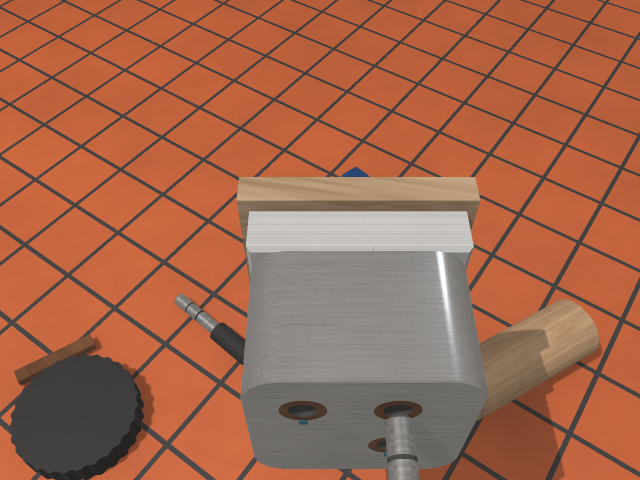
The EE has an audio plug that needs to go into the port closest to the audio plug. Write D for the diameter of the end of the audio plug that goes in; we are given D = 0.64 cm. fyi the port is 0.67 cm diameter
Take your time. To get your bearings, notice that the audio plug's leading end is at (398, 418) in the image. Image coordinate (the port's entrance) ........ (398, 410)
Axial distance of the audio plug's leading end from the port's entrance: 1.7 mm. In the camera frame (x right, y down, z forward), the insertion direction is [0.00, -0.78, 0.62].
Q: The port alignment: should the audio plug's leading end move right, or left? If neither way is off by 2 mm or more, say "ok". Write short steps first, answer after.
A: Tip at (398, 418), port at (398, 410)
Gap along the axis ≈ 1.7 mm
Pushed straight in, it lands at (398, 410)
Its miss has a component of 0.0 px left
Scale that way ≈ 4.53 px/mm
Offset = 0.0 / 4.53 = 0.0 mm
Answer: ok
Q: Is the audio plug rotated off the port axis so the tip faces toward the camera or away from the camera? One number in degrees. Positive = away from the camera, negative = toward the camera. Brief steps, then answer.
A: Tip at (398, 418)
10 mm back along its center line: (402, 463)
If it were straight, that would be at (402, 463)
The difference has a component of 0.0 px toward the camera
At about 1.58 px/mm, that's 0.0 / 1.58 = 0.0 mm
Its tail end leans asin(0.0 / 10) = 0° that way
Answer: 0
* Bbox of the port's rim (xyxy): [383, 404, 413, 416]
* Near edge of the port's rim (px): (397, 404)
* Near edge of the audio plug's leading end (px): (398, 414)
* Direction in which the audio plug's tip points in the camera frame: [0.00, -0.78, 0.62]
